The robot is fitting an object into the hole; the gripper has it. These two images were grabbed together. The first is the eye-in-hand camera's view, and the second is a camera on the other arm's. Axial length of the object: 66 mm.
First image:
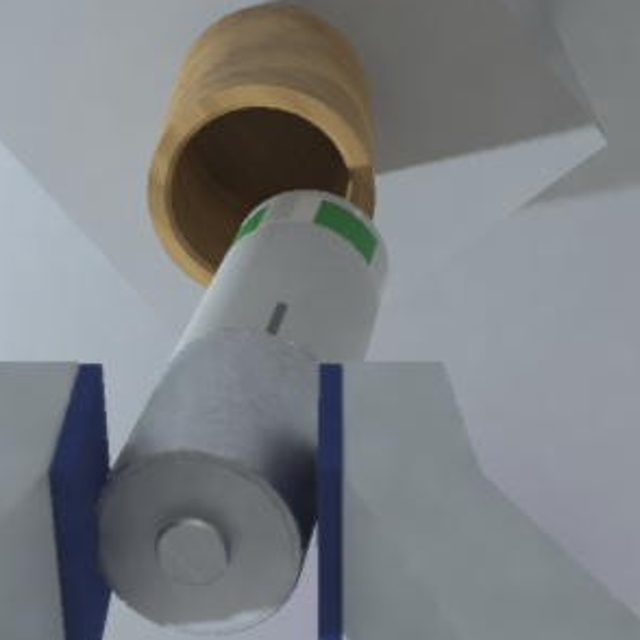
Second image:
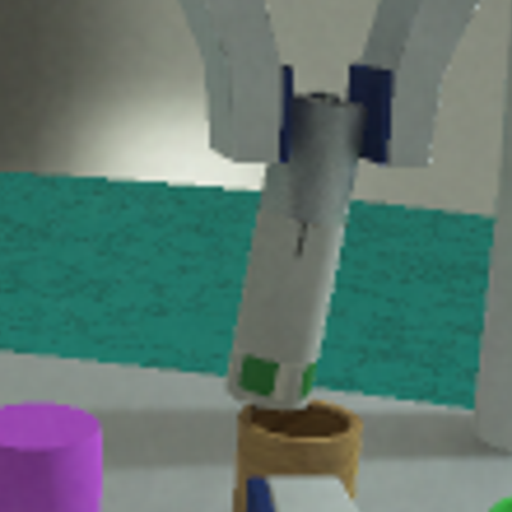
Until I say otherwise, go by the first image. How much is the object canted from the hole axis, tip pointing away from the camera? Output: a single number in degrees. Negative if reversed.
-1
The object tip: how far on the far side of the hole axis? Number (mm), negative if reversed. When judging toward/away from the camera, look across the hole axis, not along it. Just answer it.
6.7
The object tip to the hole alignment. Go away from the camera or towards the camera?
Towards
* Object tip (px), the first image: (311,264)
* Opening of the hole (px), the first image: (261,197)
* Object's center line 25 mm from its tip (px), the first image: (275,351)
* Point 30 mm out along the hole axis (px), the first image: (249,296)
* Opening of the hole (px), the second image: (300,418)
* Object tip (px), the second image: (265,396)
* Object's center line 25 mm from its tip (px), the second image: (288,285)
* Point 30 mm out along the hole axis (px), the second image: (310,281)
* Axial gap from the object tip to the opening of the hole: 2.4 mm
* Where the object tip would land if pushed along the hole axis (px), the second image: (265,407)
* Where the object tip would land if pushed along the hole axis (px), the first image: (311,256)
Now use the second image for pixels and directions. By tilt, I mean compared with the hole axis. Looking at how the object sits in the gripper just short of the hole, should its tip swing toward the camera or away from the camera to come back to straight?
Its tip should swing 2° away from the camera.
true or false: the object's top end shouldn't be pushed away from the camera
true
